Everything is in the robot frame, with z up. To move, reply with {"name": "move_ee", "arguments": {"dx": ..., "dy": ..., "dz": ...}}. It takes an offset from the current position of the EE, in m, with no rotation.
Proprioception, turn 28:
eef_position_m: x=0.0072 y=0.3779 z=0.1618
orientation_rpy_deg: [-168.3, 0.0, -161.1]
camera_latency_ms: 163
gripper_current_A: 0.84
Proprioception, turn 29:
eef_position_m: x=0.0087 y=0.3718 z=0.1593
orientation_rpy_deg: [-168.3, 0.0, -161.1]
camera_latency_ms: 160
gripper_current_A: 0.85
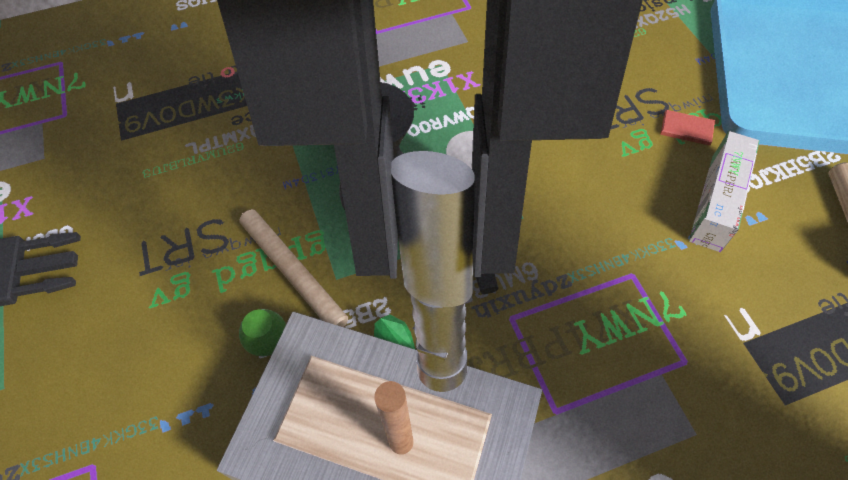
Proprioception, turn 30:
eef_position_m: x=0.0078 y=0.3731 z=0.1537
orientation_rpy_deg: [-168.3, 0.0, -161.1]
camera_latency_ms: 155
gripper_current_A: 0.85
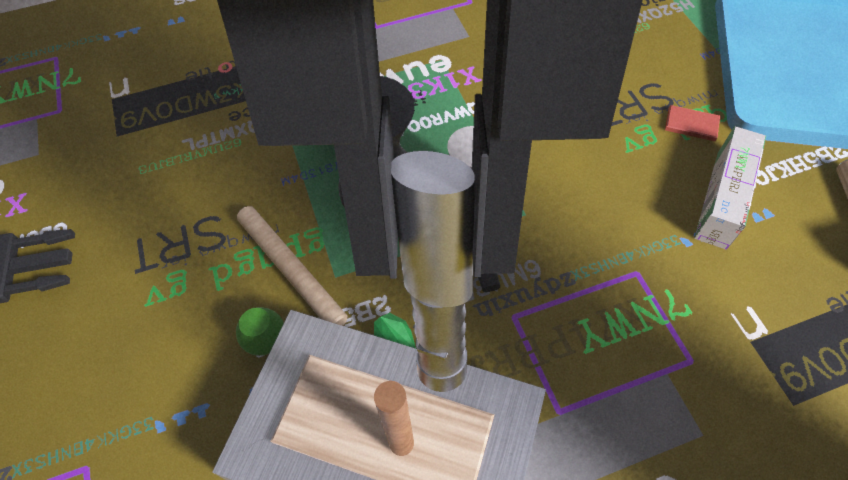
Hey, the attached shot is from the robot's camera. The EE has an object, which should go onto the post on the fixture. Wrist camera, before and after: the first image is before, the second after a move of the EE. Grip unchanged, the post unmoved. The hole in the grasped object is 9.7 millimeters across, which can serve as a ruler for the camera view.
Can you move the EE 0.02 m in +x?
{"name": "move_ee", "arguments": {"dx": 0.0200, "dy": 0.0000, "dz": 0.0000}}
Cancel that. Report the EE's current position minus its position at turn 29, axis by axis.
x=-0.0009 y=0.0013 z=-0.0056
